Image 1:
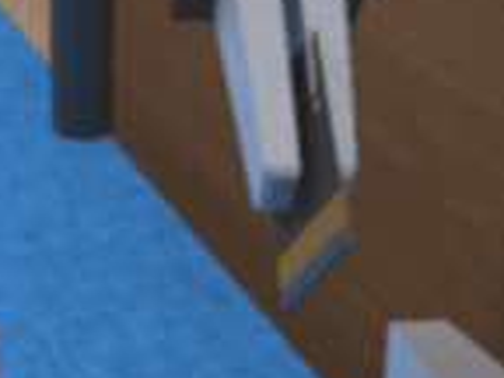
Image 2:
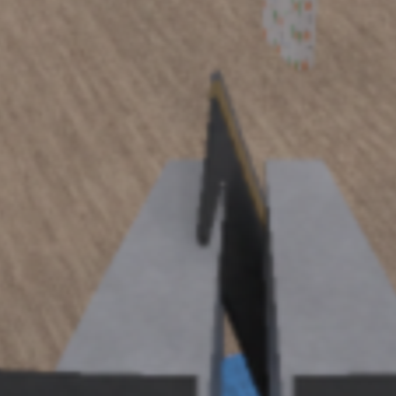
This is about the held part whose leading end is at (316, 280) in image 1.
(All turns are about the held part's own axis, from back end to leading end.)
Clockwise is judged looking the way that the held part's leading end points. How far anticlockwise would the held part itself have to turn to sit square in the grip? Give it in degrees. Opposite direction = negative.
-18.2
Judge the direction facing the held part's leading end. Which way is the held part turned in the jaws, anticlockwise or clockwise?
clockwise
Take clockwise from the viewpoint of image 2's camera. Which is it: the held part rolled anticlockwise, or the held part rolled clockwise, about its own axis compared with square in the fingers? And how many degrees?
anticlockwise, 18.2 deg
